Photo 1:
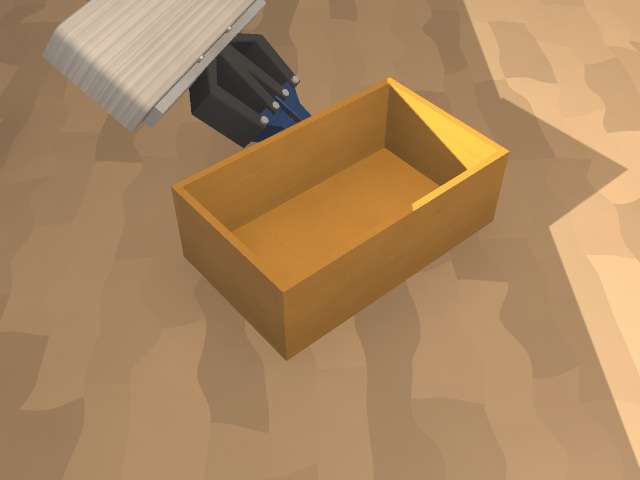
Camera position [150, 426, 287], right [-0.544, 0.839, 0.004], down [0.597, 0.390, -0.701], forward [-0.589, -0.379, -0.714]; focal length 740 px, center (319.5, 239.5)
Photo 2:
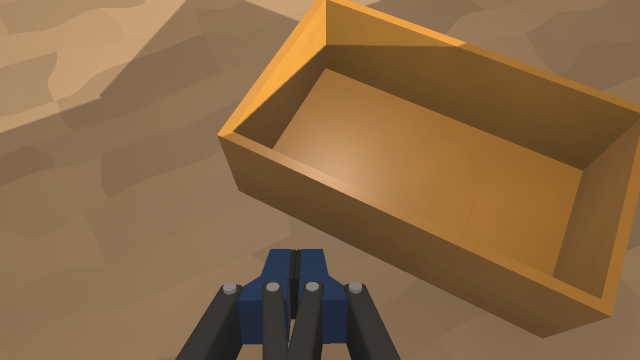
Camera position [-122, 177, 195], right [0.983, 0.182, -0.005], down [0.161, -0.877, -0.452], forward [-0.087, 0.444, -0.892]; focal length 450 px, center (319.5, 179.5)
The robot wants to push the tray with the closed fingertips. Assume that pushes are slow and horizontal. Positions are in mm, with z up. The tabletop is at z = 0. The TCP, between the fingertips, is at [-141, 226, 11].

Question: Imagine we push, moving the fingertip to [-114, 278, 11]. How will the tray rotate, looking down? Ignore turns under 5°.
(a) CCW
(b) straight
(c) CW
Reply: c

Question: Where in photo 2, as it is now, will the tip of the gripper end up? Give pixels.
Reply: [378, 171]

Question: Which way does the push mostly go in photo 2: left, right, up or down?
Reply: up

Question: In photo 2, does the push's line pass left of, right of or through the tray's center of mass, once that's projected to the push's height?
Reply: Left of it
